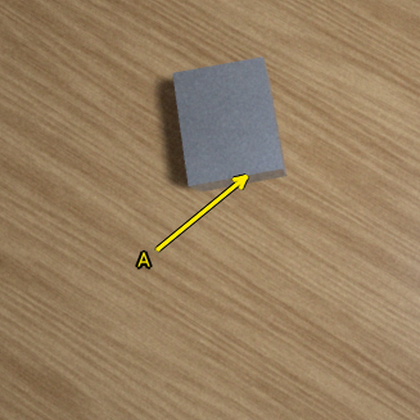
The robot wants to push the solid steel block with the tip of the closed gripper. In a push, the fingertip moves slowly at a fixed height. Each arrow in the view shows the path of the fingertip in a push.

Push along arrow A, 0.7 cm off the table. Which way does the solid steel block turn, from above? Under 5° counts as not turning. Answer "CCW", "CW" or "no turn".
CCW
